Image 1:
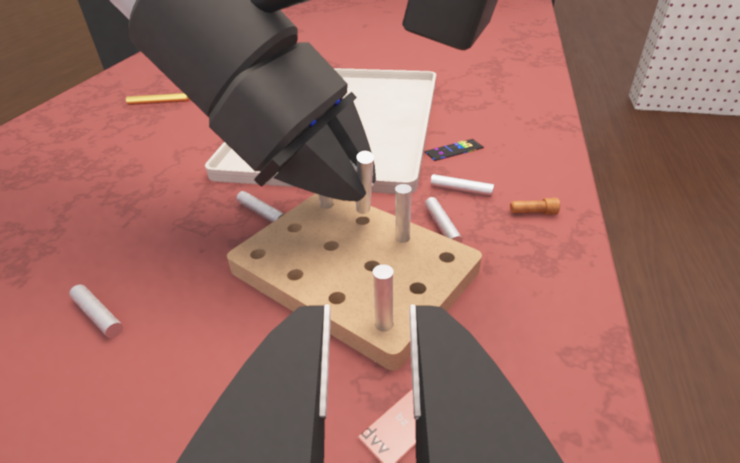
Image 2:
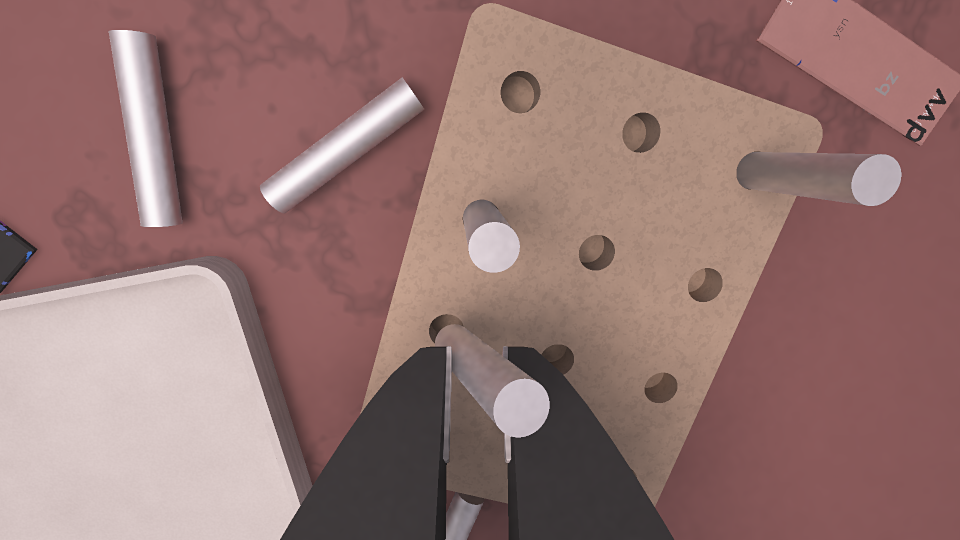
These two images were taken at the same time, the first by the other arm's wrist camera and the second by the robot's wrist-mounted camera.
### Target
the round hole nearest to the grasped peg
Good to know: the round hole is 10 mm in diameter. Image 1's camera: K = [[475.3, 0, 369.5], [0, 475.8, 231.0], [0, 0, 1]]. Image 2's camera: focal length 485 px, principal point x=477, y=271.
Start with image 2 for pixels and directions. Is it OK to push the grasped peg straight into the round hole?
Not yet. Swing the grasped peg's back end 13° left and 10° away from the camera, pivoting on its tip. Shift the grasped peg 1.8 mm left and 1.4 mm away from the camera. Then push it straight in.

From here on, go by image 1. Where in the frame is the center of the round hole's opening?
x=362, y=220

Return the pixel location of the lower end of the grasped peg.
x=362, y=208

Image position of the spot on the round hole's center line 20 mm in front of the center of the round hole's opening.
x=361, y=196

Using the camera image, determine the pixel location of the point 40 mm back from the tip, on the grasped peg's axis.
x=365, y=166

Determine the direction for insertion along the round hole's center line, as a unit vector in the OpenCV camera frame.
[0.03, 0.79, 0.62]

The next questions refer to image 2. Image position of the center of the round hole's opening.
x=446, y=331

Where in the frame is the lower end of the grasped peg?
x=453, y=342

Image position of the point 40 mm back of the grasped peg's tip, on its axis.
x=506, y=393

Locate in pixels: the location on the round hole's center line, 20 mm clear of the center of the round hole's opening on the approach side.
x=446, y=361

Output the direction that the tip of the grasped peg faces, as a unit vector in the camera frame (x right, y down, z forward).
[-0.28, -0.08, 0.96]

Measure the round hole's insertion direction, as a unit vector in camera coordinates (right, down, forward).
[-0.05, -0.25, 0.97]

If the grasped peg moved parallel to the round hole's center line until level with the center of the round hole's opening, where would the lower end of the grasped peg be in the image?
x=453, y=326

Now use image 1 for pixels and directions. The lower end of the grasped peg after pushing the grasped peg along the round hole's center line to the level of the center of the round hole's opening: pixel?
x=363, y=222
